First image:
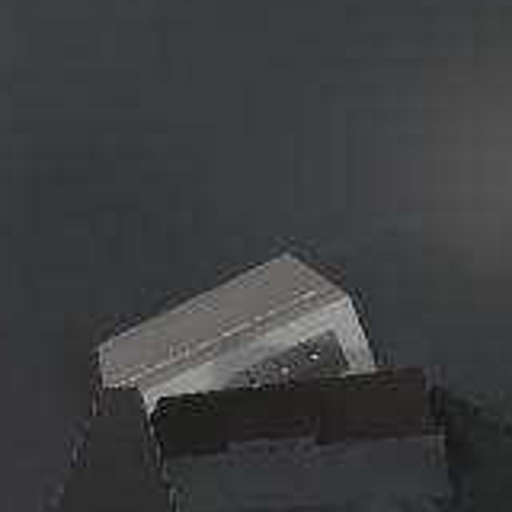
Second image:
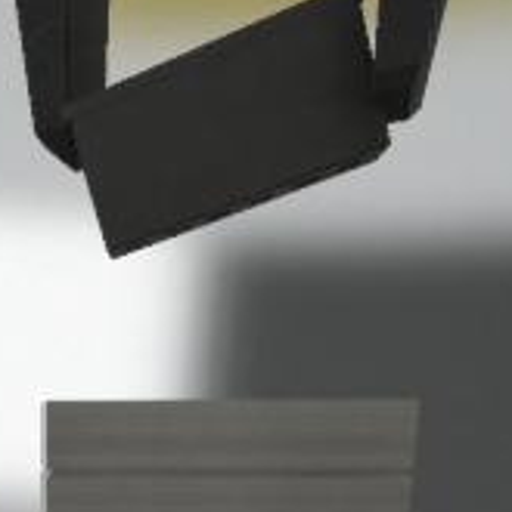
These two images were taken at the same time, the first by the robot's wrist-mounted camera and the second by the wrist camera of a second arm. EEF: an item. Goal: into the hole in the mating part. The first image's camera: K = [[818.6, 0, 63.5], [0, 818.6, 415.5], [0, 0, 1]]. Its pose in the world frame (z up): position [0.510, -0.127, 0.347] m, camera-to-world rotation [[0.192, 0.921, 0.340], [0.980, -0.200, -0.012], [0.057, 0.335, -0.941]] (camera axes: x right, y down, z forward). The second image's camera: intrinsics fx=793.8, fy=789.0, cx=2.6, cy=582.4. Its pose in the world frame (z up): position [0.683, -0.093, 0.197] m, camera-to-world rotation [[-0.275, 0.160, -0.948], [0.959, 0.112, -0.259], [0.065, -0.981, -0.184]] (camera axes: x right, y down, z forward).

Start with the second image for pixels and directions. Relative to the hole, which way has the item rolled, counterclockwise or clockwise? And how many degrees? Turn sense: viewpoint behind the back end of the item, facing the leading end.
clockwise, 13°

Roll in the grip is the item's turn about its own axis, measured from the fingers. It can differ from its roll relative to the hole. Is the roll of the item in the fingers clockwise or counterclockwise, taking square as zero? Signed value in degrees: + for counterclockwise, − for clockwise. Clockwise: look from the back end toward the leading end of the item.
+15

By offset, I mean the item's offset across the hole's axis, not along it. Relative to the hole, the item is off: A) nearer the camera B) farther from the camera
B

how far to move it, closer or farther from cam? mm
closer, 7.6 mm

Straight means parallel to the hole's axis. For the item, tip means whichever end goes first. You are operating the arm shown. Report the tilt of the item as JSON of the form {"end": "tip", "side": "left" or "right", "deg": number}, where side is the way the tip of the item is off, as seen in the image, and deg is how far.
{"end": "tip", "side": "right", "deg": 17}

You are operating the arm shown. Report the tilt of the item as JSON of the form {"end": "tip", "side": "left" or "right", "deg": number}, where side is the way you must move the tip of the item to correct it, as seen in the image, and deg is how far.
{"end": "tip", "side": "left", "deg": 17}
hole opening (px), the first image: (242,394)
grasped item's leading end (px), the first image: (286,406)
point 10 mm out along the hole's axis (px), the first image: (254,413)
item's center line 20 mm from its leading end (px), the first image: (278,476)
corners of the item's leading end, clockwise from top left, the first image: (156,396), (422,365), (427,417), (167,442)
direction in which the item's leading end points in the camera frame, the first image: [0.28, -0.47, 0.84]
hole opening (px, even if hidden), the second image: (215,401)
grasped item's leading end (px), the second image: (240,207)
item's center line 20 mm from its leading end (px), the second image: (203,61)
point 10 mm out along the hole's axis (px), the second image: (219,327)
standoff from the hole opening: 27.4 mm
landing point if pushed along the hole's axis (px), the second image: (230,403)
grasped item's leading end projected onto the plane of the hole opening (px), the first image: (248,354)

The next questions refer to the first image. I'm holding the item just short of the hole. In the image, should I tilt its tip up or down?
Down

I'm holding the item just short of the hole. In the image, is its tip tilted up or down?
Up

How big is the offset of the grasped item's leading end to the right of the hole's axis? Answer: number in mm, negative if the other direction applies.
+0.5

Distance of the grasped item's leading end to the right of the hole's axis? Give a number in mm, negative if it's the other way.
+0.5
